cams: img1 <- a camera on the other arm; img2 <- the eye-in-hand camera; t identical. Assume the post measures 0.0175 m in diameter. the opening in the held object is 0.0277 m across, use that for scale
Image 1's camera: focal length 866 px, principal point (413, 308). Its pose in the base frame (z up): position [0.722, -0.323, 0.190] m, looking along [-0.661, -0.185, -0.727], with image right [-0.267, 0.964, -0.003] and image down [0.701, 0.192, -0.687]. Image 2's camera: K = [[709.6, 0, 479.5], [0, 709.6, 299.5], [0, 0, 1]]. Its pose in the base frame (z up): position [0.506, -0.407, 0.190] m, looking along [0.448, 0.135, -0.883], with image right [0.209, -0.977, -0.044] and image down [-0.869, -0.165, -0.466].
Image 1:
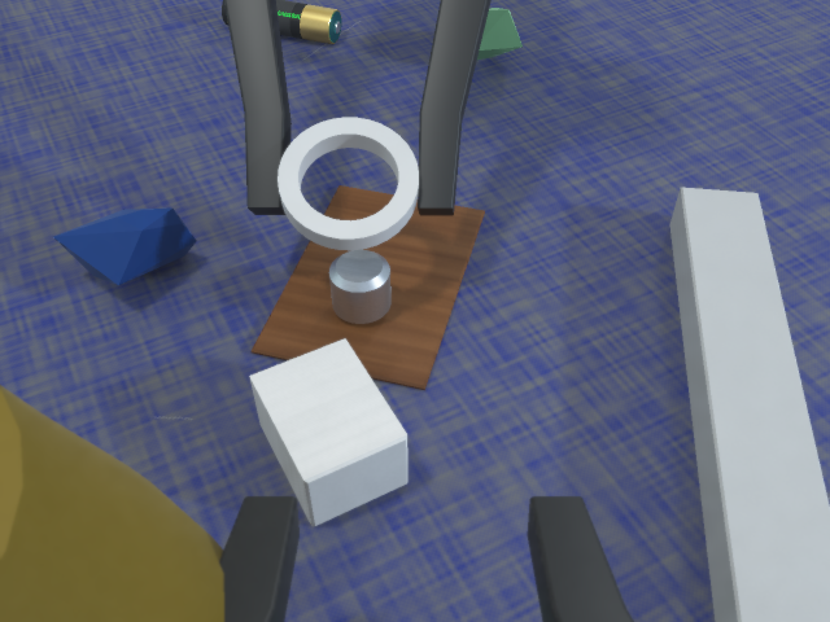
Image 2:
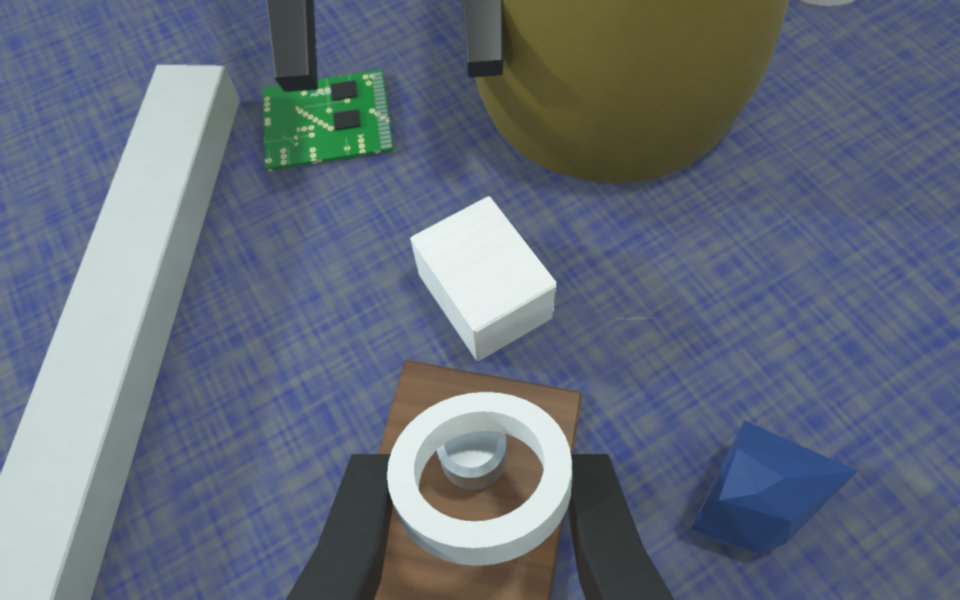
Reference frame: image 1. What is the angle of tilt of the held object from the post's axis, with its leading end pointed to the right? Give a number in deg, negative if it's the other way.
-0.1
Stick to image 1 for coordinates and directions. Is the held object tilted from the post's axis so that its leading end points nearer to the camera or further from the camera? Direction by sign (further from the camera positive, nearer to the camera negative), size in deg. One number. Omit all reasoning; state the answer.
+20.8
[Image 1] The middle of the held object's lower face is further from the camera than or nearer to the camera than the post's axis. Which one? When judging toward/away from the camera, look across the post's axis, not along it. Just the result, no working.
further
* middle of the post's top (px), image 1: (359, 265)
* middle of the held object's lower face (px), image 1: (349, 189)
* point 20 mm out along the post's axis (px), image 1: (355, 211)
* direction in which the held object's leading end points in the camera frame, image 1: [-0.03, 0.39, 0.92]
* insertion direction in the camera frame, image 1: [0.00, 0.69, 0.73]
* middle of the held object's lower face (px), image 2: (481, 481)
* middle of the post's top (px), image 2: (470, 440)
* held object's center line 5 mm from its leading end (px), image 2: (479, 468)
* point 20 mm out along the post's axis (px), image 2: (465, 414)
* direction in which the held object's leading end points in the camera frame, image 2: [0.10, 0.74, 0.66]
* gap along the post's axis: 16 mm
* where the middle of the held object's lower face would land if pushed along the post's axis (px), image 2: (484, 498)
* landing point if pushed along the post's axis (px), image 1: (352, 232)
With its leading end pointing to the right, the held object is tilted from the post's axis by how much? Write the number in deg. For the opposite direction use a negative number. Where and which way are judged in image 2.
+3.2
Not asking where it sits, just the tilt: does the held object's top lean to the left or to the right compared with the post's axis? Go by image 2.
left
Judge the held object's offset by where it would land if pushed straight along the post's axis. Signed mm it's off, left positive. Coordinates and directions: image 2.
-3 mm
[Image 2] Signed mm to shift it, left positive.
3 mm
